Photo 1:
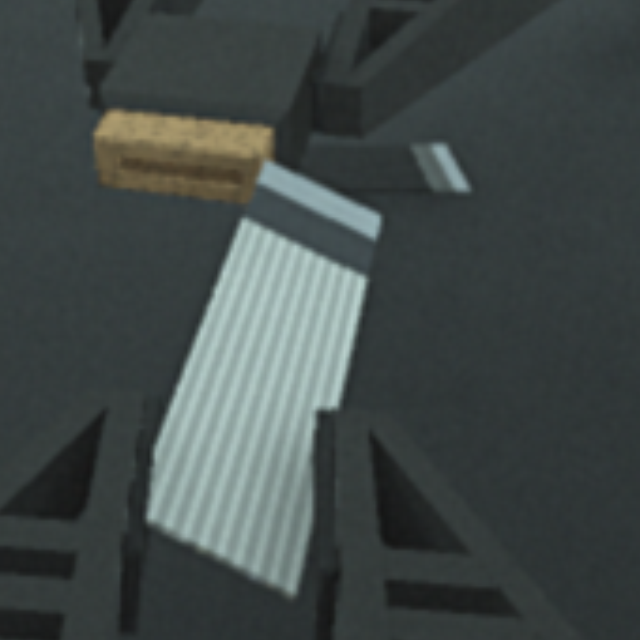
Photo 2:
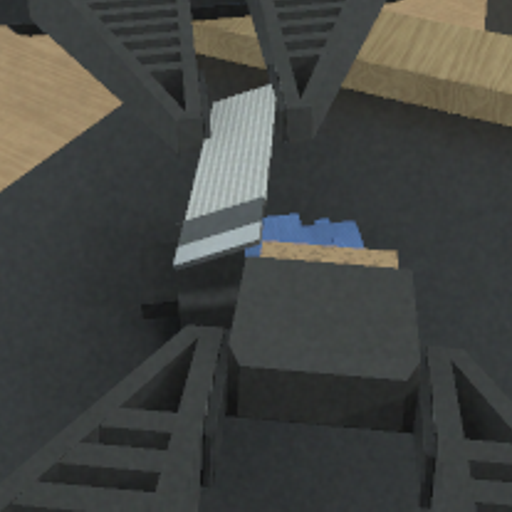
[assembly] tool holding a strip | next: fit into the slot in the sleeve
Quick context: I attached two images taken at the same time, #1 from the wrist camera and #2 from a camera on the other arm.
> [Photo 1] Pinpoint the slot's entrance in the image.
[177, 172]

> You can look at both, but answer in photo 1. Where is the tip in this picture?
[321, 191]

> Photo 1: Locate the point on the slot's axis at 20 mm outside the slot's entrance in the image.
[111, 304]

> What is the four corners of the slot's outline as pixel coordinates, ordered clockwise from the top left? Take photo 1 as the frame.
[115, 158], [239, 173], [240, 186], [116, 171]

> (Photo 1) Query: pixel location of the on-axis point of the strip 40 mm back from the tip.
[231, 491]

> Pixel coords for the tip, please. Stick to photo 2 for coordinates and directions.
[216, 255]

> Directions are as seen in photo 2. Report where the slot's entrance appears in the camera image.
[328, 265]

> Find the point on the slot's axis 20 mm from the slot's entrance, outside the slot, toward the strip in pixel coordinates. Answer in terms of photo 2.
[332, 189]

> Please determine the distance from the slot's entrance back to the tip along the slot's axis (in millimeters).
0.2 mm

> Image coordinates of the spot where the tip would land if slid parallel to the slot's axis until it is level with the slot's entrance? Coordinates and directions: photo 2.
[216, 255]

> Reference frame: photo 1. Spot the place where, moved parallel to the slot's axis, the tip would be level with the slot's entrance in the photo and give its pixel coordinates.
[322, 190]

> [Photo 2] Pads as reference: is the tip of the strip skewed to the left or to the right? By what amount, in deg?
Left, 10 deg

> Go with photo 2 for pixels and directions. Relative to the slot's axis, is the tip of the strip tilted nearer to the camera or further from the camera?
Further

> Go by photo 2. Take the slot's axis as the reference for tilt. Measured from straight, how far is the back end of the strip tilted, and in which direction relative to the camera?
4°, toward the camera

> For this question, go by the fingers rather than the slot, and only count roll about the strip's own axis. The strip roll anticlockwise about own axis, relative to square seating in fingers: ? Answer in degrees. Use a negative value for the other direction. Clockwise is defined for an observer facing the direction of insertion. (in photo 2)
-19

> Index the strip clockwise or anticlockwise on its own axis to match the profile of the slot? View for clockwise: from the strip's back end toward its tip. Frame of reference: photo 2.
Anticlockwise

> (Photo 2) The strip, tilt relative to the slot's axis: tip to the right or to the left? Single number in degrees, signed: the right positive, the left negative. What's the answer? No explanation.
2

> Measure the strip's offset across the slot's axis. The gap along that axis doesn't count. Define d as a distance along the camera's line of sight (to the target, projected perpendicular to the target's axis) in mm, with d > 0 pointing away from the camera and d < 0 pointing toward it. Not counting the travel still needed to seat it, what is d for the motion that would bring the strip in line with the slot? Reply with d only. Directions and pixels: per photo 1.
5.3

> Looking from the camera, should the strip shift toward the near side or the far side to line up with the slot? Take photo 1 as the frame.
Far side
